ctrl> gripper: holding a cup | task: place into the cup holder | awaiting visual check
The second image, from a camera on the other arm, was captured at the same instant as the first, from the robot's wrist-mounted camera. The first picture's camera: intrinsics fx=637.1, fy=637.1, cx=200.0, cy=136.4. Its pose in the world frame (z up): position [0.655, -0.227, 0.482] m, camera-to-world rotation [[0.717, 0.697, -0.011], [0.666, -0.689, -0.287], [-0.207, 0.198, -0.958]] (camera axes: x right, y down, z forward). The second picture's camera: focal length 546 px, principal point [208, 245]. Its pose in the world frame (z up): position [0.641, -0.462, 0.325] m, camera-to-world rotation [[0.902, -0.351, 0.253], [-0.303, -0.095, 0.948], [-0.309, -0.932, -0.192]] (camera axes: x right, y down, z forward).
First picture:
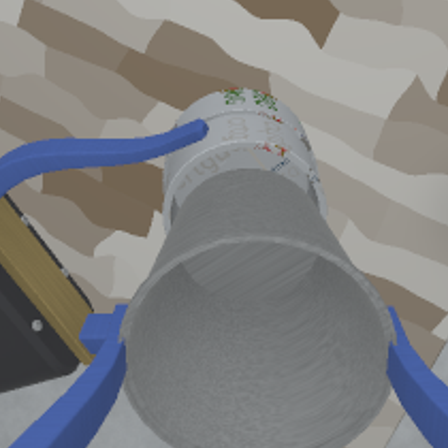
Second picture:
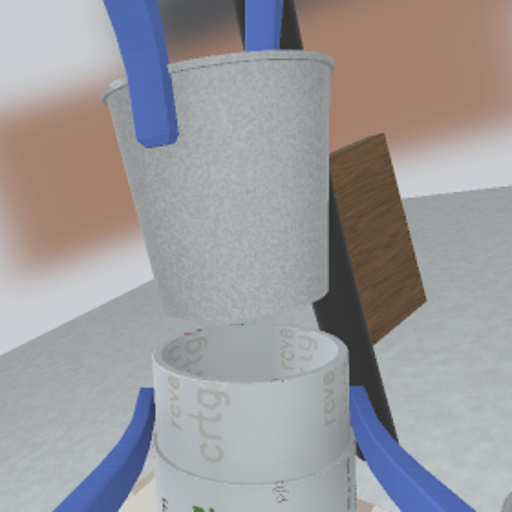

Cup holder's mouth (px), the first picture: [244, 216]
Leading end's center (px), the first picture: [247, 237]
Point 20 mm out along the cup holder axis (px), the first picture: [248, 245]
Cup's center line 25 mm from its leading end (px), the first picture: [250, 274]
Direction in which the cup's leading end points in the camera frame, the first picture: [0.04, -0.31, 0.95]
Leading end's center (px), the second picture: [244, 297]
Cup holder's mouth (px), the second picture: [248, 347]
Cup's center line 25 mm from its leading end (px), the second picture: [234, 218]
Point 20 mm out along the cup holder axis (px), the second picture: [246, 285]
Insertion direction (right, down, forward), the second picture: [0.05, 0.99, 0.12]
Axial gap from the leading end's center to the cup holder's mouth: 16 mm
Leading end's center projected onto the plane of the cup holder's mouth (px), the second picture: [246, 347]
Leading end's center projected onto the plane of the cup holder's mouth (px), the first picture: [244, 214]
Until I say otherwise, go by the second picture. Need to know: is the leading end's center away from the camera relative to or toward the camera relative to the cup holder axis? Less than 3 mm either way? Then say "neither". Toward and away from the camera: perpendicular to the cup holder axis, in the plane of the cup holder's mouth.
neither
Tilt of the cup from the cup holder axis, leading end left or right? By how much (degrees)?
5 deg right
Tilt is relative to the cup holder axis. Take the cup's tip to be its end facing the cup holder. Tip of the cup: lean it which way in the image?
Left
